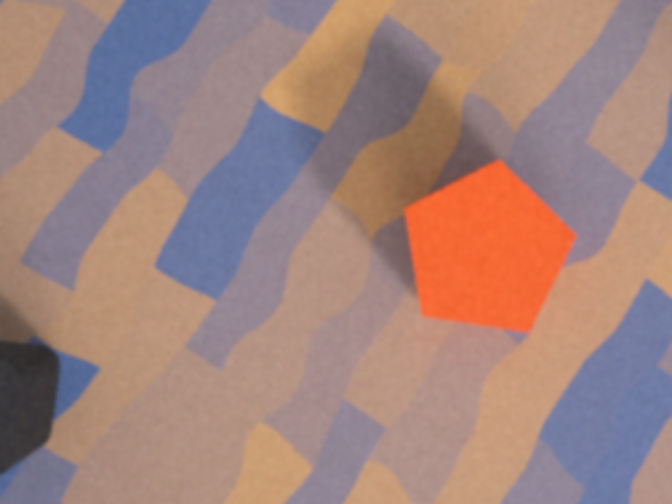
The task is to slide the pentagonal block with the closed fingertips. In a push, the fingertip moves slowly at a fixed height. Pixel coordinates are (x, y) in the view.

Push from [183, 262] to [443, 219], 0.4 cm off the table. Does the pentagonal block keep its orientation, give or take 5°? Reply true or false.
false
